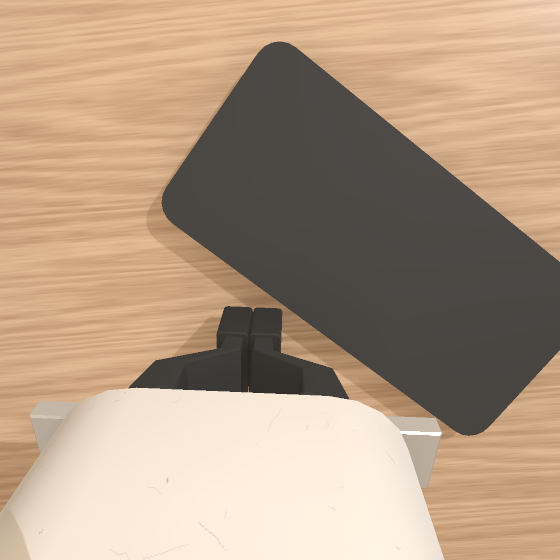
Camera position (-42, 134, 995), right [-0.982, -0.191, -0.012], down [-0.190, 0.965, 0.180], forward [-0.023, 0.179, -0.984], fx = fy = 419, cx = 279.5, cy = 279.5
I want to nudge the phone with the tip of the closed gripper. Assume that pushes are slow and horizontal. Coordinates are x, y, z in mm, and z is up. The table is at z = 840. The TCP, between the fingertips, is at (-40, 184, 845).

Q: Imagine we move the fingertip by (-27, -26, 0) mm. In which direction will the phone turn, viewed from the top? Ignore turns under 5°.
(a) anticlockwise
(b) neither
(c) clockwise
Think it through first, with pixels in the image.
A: The push goes from (252, 336) to (338, 281).
In the image, it goes mostly right.
The center of mass is at (379, 253).
The push's line passes through the center of mass.
Pushing right, through the center of mass, slides it with almost no turn.
Answer: b
